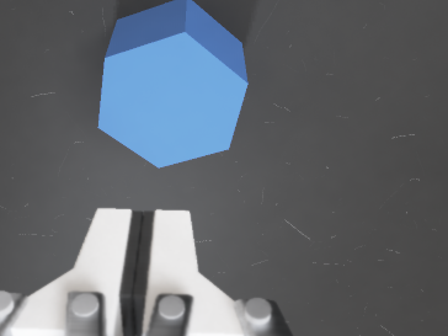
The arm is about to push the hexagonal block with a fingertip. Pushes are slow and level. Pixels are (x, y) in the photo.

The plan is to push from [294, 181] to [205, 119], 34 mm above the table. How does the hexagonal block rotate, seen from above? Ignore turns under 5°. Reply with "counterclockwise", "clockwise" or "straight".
straight
